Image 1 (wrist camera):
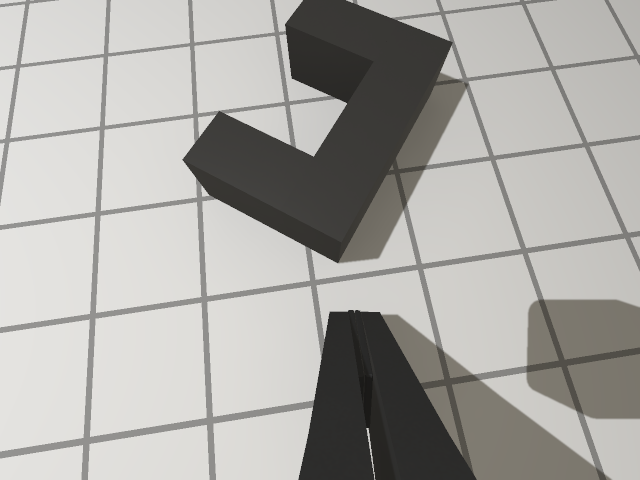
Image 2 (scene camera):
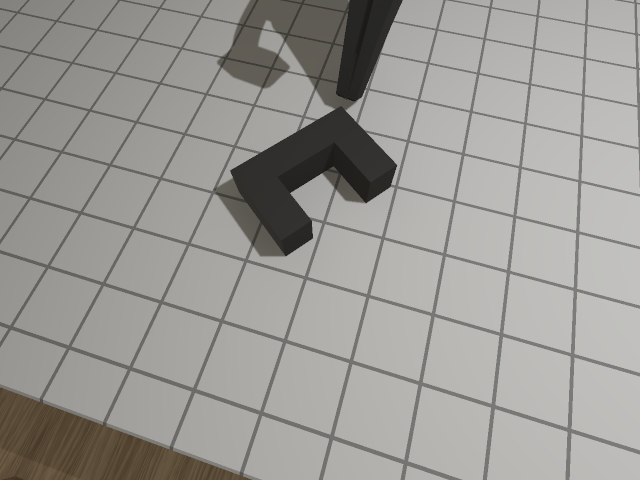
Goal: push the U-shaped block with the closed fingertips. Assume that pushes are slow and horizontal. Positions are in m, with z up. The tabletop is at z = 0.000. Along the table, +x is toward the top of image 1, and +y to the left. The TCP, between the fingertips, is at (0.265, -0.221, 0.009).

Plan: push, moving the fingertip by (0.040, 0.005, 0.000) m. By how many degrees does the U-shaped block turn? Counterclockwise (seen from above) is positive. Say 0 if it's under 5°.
0
